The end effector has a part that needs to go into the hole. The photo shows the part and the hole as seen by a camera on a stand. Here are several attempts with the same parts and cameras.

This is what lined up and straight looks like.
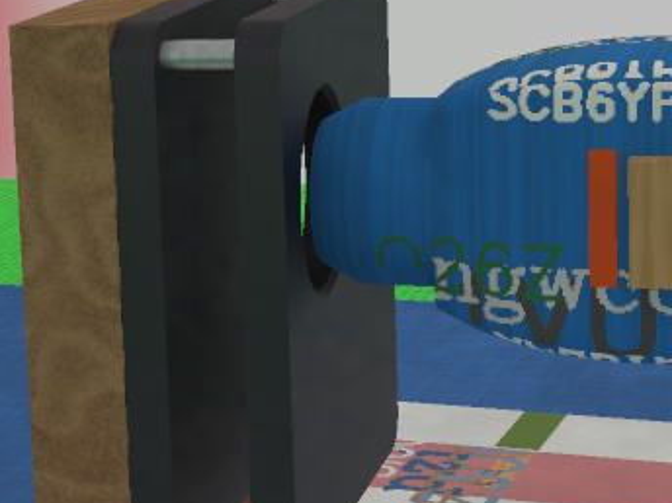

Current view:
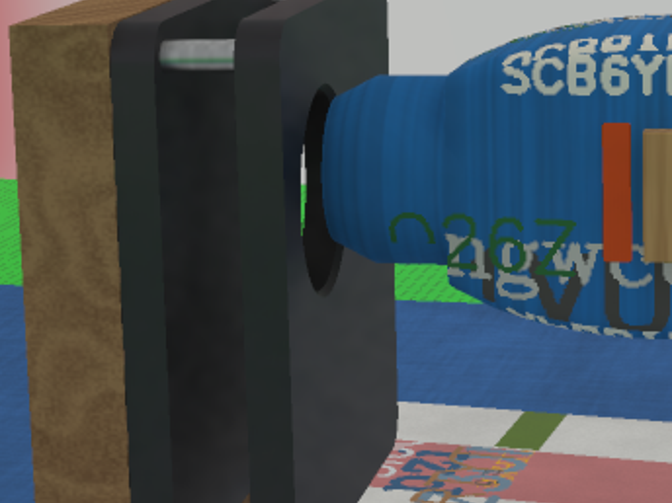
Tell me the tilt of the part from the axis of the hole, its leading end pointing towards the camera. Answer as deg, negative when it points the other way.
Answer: 0
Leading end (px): (337, 168)

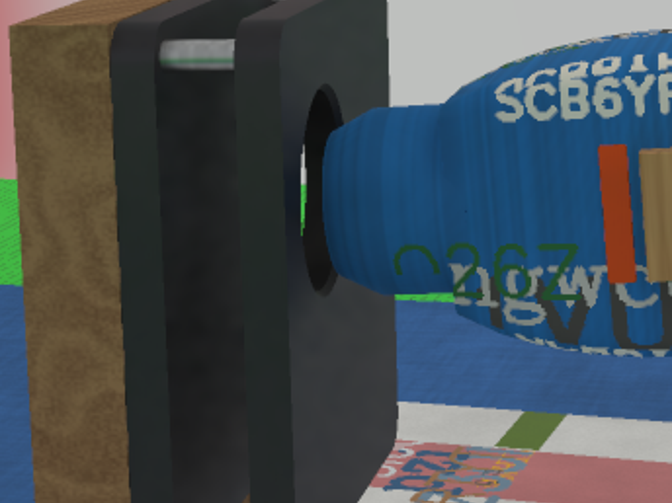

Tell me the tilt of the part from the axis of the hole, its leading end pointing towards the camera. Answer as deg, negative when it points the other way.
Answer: 0
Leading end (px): (339, 203)

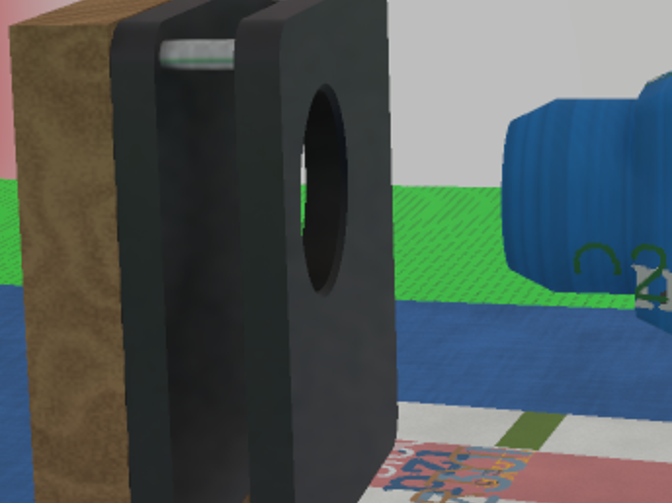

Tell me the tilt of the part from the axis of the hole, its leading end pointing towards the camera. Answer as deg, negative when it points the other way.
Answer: 0
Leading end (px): (512, 195)

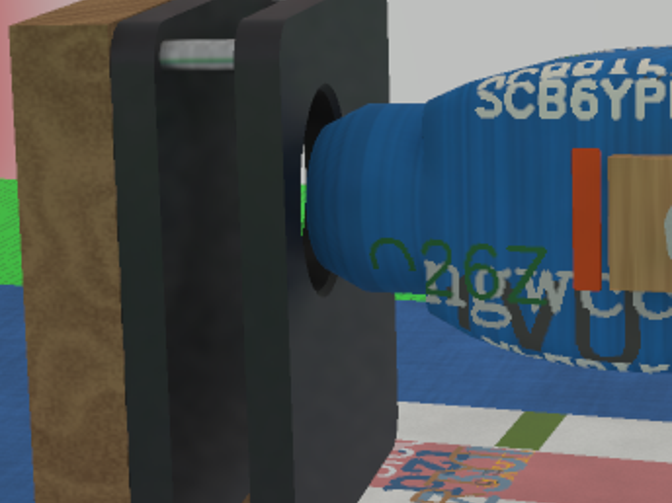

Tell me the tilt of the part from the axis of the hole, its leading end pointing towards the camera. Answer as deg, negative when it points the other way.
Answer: -8
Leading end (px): (332, 196)

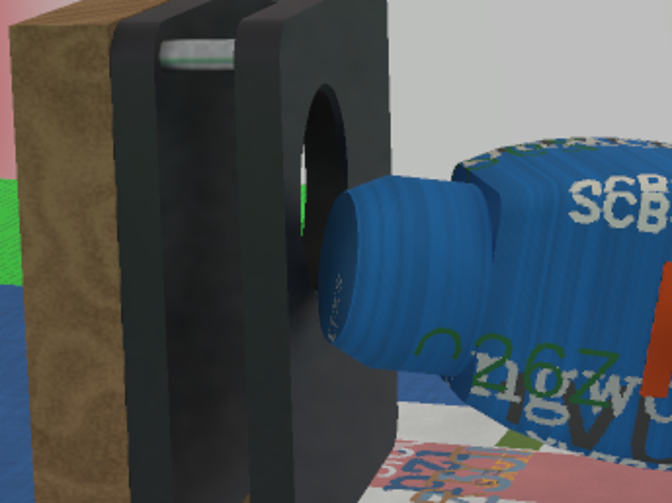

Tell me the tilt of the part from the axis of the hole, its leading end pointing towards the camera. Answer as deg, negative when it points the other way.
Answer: 26
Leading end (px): (337, 266)

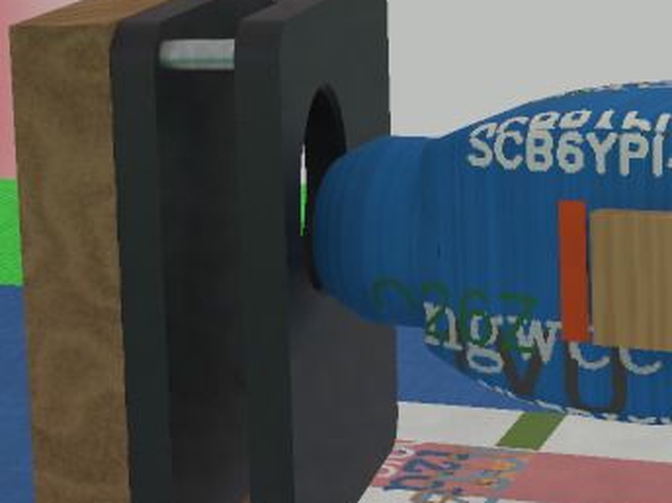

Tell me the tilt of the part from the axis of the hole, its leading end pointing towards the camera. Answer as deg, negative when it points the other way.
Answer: -14
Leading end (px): (346, 227)

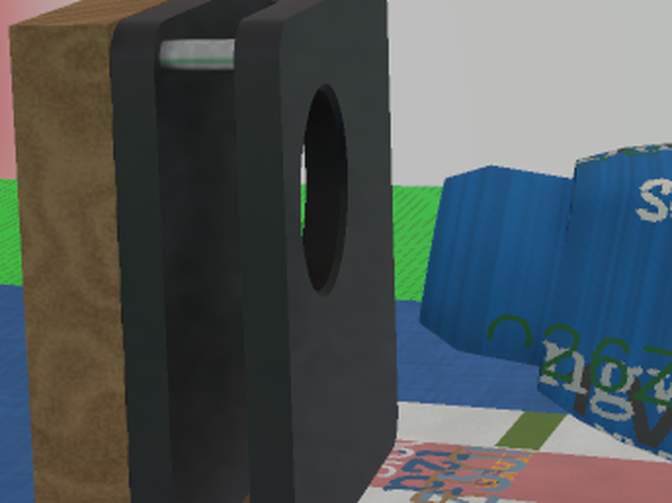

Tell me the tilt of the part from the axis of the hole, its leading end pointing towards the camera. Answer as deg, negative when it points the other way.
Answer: 8
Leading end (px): (432, 250)
